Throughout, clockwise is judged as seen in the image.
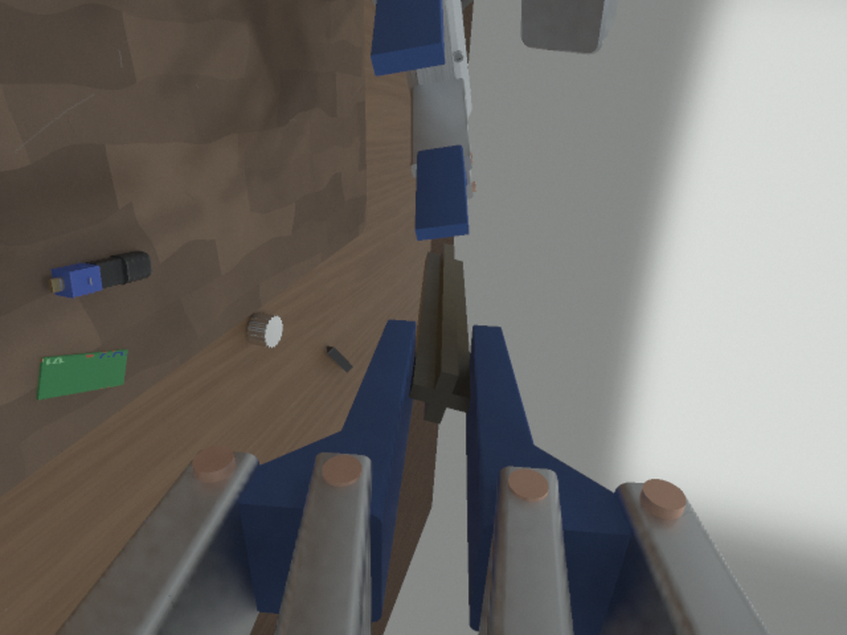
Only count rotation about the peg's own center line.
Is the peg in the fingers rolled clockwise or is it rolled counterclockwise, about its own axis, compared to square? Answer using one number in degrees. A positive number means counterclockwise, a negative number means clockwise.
-14
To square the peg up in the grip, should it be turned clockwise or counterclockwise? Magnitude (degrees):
counterclockwise, 14°
